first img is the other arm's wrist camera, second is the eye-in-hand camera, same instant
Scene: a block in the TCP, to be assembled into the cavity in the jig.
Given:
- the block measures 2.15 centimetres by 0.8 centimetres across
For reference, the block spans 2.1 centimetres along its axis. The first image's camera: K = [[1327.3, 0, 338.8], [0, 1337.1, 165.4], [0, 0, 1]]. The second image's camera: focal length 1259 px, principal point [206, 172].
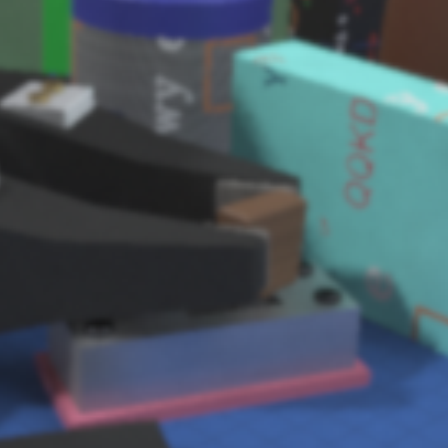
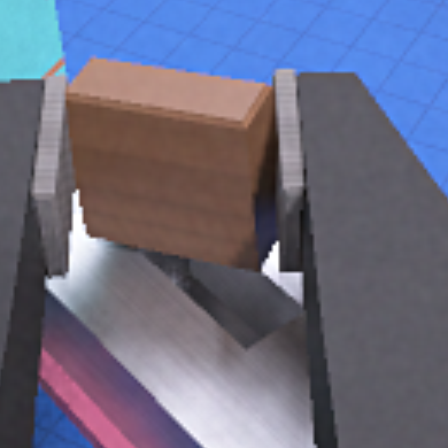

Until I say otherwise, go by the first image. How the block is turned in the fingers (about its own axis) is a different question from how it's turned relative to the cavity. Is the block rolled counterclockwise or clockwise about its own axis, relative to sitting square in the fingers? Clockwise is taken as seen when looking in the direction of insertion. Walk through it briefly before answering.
Across its leading end, its midline runs from [240, 285] to [264, 296]
Square in the fingers, that would run from [238, 287] to [267, 294]
So it's rolled about 23° clockwise
Answer: Clockwise
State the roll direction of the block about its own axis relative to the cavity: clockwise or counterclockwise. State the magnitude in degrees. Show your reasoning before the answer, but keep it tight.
Across its leading end, its midline runs from [240, 285] to [264, 296]
Matched to the cavity, that would run from [247, 284] to [258, 297]
So it's rolled about 29° counterclockwise
Answer: 29 deg counterclockwise
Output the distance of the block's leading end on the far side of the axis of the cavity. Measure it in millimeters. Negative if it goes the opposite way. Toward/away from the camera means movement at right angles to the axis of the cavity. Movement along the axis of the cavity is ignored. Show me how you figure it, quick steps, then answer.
The first image: leading end at [252, 290], cavity at [230, 302]
The second image: leading end at [185, 235], cavity at [213, 273]
Let g be the gap along the axis, d the offset away from the first image's camera, and s the offset to the right in the first image
s ≈ 4.8 mm
In the first image it looks 2.7 mm out along the axis: 0.9 g + 0.44 d = 2.7
In the second image it looks -2.9 mm across the axis (right is positive): -0.98 d - 0.22 s = -2.9
Solving: g = 2.1 mm, d = 1.9 mm
Answer: 1.9
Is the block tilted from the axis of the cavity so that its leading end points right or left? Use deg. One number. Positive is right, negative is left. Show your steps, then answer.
Leading end at [252, 290]
20 mm back along its center line: [264, 205]
If it were straight, that would be at [257, 206]
The difference has a component of 7.3 px right
At about 4.64 px/mm, that's 7.3 / 4.64 = 1.6 mm
Its upper end leans asin(1.6 / 20) = 5° that way, so its leading end points left
Answer: -5
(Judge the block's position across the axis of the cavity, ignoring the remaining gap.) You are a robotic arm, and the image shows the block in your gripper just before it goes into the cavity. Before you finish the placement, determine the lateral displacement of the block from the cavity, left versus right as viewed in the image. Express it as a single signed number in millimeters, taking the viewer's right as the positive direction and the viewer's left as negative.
+4.8 mm
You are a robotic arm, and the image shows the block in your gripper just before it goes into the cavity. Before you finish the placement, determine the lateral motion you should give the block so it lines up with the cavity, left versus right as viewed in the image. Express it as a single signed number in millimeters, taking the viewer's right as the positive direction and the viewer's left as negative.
-4.8 mm
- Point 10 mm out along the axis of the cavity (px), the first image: [232, 260]
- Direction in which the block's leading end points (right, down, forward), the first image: [-0.15, 0.94, 0.31]
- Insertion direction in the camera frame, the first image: [-0.07, 0.94, 0.34]
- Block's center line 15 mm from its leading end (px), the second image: [170, 131]
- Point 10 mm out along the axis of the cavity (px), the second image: [208, 209]
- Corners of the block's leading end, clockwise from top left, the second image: [119, 202], [278, 233], [256, 272], [94, 237]
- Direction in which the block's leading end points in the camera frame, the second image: [0.10, 0.78, 0.62]
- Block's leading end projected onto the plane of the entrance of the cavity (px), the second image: [186, 248]
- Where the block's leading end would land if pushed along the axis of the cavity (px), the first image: [252, 299]
